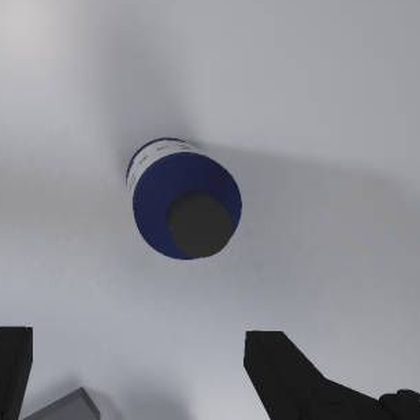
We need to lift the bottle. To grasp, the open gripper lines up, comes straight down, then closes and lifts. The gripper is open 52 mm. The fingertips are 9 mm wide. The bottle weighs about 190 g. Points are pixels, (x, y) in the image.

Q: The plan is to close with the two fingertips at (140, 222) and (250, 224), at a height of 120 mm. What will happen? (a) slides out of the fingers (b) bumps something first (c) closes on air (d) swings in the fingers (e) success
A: e
